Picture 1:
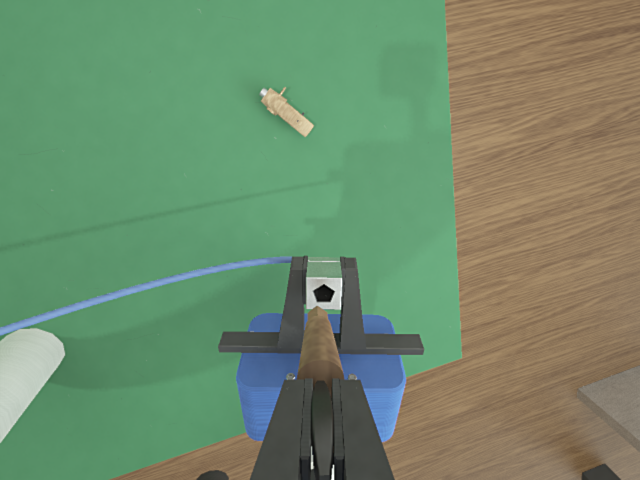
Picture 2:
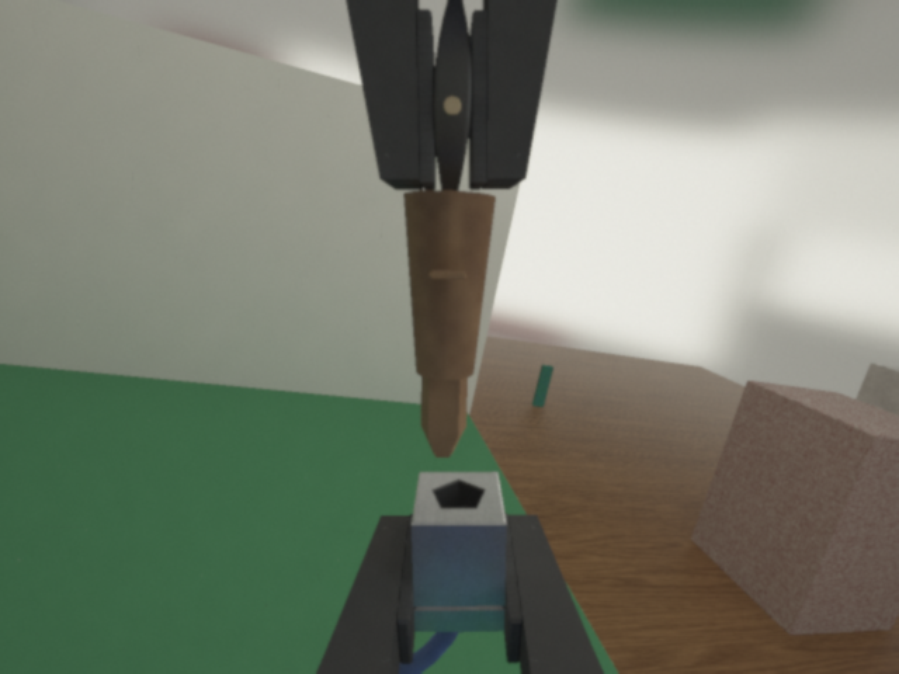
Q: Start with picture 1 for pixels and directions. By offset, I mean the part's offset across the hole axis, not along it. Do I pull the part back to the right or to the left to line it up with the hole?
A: right
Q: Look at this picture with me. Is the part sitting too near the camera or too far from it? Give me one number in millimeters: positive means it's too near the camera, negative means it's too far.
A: -2 mm
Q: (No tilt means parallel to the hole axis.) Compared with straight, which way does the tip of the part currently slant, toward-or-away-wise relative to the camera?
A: Away from the camera
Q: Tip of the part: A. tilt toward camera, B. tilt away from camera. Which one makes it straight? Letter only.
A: A
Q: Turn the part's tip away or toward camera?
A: toward
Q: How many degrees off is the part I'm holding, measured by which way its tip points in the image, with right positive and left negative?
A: -2.2°
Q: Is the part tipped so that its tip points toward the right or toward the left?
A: Its tip points toward the left.
